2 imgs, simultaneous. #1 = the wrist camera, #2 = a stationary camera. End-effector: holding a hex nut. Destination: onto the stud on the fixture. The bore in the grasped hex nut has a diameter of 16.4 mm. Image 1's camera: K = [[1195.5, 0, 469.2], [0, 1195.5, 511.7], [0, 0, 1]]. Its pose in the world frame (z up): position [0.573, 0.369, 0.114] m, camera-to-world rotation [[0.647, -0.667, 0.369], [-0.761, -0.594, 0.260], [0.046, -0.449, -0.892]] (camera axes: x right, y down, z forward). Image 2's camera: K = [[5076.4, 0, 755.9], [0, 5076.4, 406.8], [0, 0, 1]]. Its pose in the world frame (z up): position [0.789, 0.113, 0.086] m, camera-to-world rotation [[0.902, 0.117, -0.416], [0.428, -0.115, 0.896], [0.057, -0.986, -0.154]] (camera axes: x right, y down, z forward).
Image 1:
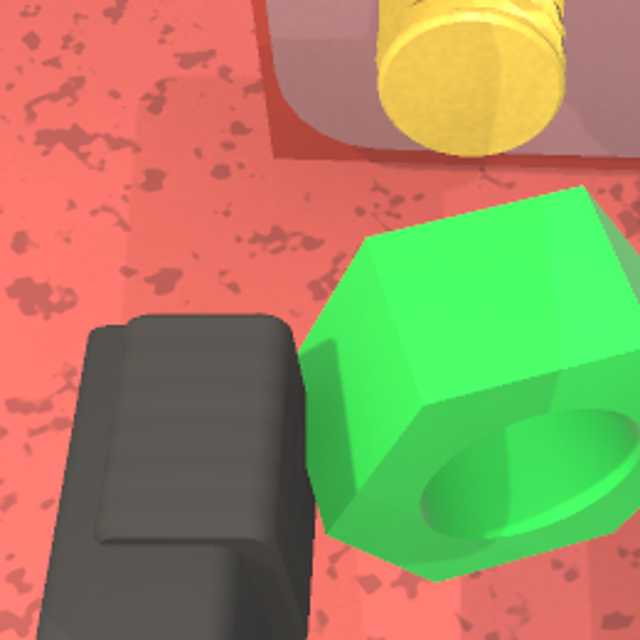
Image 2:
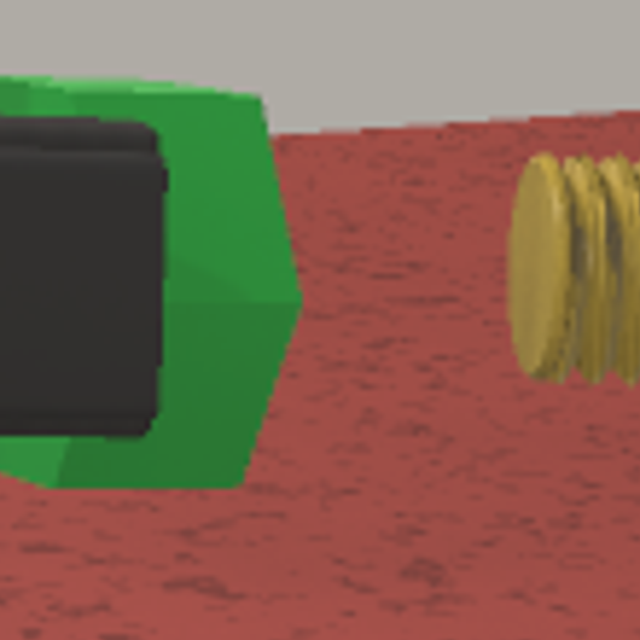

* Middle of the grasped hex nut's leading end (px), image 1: (474, 326)
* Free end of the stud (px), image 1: (471, 93)
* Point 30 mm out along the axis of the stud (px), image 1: (471, 405)
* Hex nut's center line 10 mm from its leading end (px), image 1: (516, 436)
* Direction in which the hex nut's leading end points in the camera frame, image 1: [-0.30, -0.85, 0.44]
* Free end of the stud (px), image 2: (531, 268)
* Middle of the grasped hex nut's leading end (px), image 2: (203, 280)
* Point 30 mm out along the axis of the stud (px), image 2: (87, 258)
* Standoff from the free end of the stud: 22 mm
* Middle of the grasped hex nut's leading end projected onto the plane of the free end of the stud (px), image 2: (531, 288)
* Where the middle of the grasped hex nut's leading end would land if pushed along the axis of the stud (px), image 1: (473, 105)
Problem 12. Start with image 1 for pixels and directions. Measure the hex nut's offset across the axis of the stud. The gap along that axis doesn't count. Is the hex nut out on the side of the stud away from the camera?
Yes
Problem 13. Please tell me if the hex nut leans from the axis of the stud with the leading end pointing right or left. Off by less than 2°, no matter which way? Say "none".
Left
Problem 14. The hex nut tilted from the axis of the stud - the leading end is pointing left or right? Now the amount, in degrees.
Left, 17°
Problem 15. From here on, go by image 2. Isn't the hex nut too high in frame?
No
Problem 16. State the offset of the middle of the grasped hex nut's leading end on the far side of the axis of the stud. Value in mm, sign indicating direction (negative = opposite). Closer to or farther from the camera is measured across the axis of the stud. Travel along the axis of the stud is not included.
0
